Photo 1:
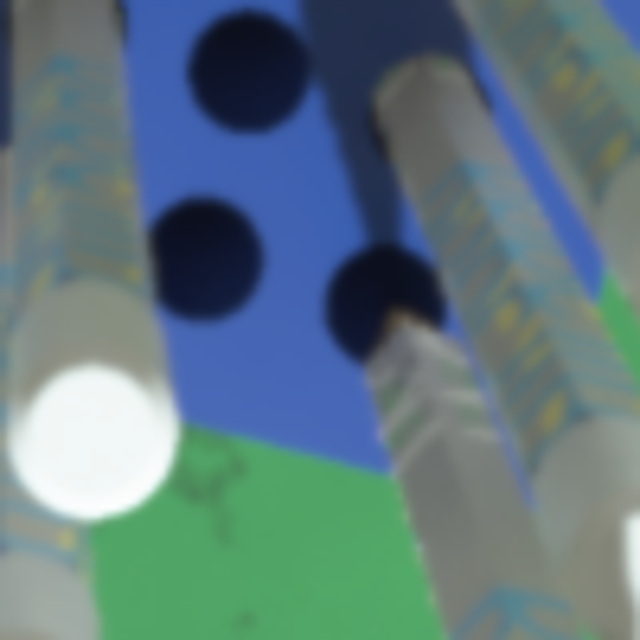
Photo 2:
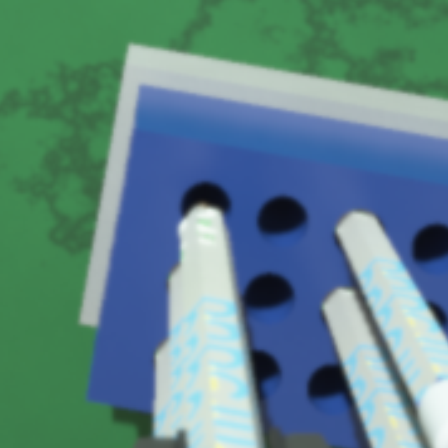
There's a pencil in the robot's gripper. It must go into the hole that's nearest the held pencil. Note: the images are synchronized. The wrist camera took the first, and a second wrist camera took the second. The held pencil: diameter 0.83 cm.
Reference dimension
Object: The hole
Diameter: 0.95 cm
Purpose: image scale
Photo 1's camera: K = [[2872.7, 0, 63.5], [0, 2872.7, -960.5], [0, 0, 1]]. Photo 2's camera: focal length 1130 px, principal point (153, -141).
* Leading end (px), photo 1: (395, 313)
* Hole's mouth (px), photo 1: (385, 307)
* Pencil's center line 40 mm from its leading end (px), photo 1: (480, 552)
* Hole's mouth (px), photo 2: (205, 207)
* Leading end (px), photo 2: (201, 205)
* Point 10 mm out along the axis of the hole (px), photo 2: (207, 225)
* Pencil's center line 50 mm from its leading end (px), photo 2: (213, 315)
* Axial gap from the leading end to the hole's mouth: 0 mm
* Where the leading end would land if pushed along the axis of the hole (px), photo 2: (201, 205)
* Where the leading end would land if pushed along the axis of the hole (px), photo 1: (395, 312)
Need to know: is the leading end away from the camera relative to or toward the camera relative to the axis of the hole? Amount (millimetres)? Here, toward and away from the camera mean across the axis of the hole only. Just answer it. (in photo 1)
Away, 1 mm
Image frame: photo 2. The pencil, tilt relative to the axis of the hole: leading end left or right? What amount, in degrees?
0 degrees
